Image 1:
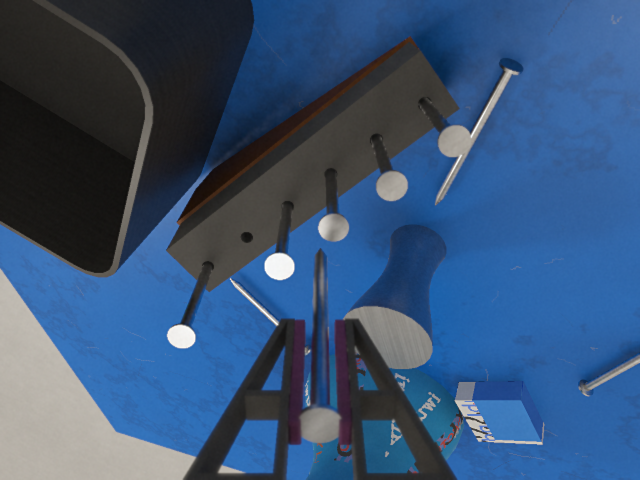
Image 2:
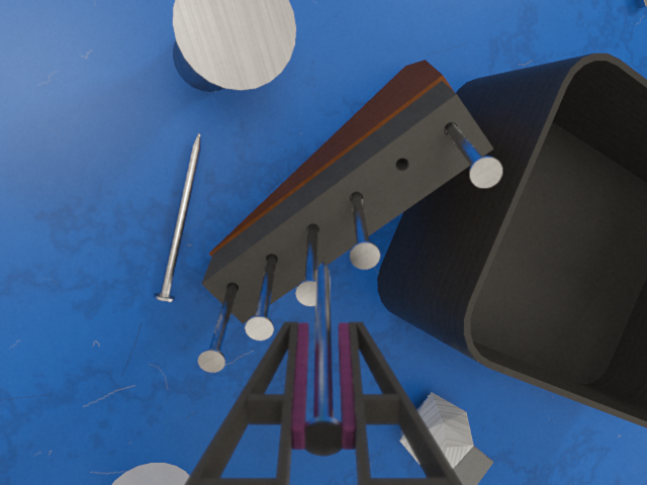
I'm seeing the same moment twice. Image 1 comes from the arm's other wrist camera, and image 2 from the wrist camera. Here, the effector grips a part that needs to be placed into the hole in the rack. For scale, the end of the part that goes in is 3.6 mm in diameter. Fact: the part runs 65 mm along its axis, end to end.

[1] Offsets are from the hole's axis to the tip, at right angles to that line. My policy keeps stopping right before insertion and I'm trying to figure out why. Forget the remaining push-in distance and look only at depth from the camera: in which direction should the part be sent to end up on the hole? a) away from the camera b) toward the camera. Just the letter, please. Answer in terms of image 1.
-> a
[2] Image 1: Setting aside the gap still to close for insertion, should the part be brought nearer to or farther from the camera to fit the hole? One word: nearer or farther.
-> farther
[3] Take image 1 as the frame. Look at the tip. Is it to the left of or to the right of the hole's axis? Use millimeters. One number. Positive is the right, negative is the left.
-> 23.0
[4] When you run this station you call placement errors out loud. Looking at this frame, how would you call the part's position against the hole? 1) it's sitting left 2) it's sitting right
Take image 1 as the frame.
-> 2
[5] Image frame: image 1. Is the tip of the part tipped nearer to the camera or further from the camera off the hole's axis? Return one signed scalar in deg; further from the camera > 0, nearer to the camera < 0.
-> -0.6
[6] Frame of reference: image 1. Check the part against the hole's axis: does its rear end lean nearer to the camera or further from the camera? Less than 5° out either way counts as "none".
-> none
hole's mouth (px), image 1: [246, 237]
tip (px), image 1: [320, 249]
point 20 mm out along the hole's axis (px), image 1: [239, 264]
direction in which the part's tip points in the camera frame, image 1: [0.00, -0.45, 0.89]
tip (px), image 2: [322, 262]
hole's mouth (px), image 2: [402, 164]
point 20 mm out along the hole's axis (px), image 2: [411, 185]
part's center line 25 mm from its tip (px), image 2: [323, 311]
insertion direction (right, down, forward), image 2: [0.00, -0.44, 0.90]
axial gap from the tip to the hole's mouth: 39.0 mm
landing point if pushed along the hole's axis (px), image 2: [323, 207]
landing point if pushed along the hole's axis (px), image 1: [320, 196]
